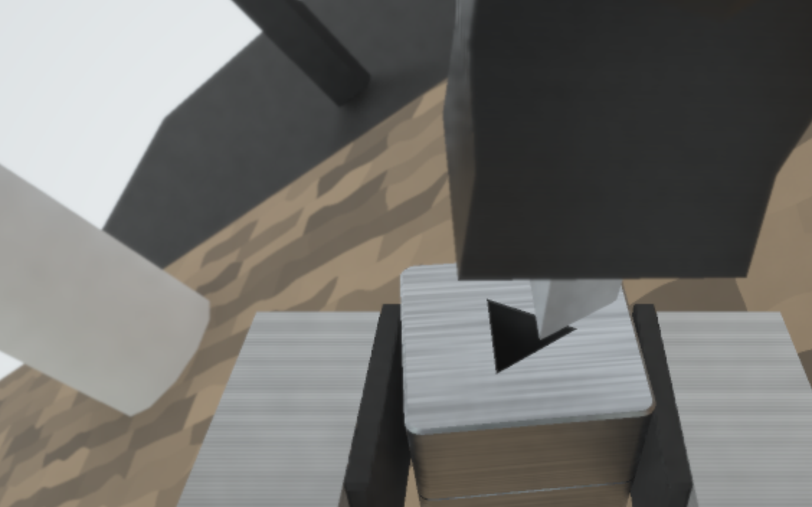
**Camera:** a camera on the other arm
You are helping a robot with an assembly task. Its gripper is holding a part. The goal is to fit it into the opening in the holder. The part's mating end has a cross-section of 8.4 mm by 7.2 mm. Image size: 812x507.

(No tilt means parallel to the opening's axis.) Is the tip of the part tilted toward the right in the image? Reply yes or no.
no

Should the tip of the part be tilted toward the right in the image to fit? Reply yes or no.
yes

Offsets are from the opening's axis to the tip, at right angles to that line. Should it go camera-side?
No.

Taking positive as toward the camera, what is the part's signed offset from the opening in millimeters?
+6 mm

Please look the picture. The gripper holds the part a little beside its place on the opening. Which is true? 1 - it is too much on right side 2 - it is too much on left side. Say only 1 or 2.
1

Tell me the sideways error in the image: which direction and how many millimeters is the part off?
Right, 4 mm
